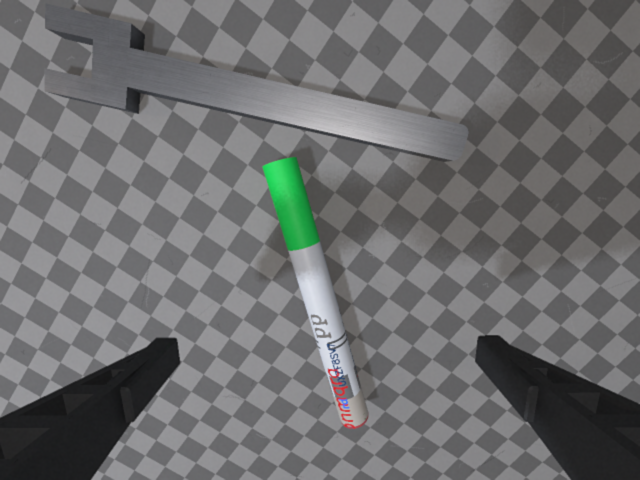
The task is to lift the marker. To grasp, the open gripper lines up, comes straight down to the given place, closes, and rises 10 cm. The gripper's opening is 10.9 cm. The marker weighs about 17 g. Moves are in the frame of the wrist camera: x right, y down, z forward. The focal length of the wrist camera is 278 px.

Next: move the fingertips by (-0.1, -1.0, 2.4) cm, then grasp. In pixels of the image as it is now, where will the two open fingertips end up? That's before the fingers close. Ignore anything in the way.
(204, 308) and (444, 306)

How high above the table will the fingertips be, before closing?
2.2 cm

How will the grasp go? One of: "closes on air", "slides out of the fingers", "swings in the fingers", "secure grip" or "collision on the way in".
closes on air
